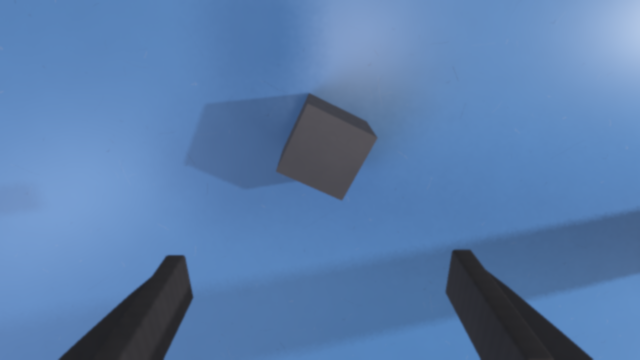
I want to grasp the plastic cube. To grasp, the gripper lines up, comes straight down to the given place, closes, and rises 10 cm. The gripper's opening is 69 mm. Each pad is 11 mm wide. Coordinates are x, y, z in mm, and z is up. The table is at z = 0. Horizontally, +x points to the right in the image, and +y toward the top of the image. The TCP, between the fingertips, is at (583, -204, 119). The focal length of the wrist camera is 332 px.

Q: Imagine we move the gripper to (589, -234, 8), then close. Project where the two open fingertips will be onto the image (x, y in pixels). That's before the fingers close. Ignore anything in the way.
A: (270, 199) and (383, 197)

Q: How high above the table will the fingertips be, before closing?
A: 8 mm

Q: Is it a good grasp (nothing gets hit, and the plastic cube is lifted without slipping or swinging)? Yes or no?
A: No

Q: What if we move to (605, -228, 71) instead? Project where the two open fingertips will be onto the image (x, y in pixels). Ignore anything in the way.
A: (287, 250) and (447, 247)

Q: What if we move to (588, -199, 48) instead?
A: (251, 167) and (401, 164)

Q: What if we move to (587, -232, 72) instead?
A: (246, 258) and (406, 255)

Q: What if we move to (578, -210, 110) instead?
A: (187, 274) and (417, 269)
